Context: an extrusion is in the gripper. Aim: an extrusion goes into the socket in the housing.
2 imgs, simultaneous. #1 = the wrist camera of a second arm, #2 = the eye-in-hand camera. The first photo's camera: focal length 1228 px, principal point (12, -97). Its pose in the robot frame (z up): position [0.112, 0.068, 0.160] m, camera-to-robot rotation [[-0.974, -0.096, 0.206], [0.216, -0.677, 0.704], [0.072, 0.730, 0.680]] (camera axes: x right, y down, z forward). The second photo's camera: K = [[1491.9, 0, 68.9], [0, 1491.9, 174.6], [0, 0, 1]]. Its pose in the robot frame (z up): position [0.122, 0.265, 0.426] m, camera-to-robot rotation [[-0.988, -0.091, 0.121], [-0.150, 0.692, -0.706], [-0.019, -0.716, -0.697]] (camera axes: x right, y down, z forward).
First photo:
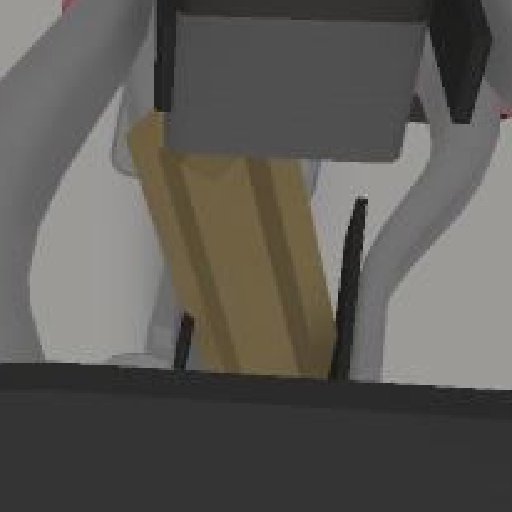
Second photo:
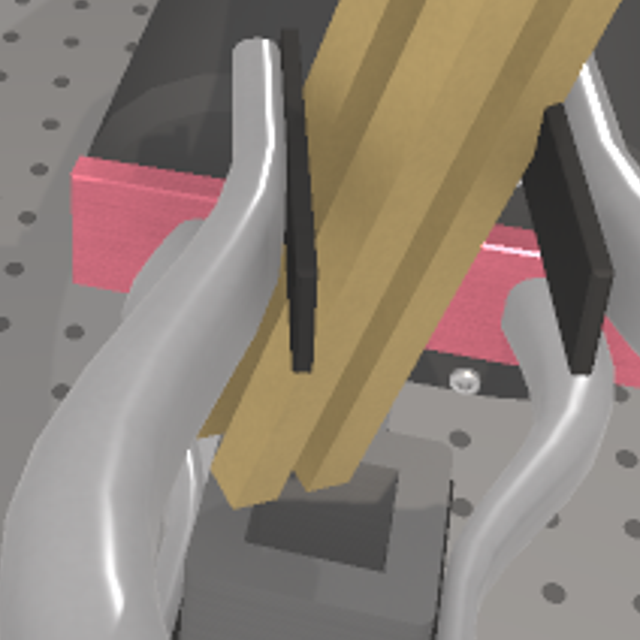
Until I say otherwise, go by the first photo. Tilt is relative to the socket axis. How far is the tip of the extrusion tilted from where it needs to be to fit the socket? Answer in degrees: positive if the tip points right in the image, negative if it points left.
-14°
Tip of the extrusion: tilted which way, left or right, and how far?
14° to the left
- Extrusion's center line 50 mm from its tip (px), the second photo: (429, 94)
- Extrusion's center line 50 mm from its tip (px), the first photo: (267, 351)
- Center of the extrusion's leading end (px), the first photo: (205, 120)
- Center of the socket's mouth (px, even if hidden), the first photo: (273, 76)
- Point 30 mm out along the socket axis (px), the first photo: (254, 236)
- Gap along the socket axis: 8.2 mm
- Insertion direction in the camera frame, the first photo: [-0.03, -0.81, -0.58]
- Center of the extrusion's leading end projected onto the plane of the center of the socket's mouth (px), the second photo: (254, 491)
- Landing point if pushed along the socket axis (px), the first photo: (208, 73)
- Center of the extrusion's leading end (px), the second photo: (259, 441)
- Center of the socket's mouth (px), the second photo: (323, 505)
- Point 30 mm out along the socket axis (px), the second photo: (351, 305)
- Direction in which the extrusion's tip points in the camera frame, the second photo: [-0.22, 0.74, 0.64]
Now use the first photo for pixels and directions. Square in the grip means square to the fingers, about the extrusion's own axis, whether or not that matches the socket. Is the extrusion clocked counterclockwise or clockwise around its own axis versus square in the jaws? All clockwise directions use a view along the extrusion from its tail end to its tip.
Counterclockwise
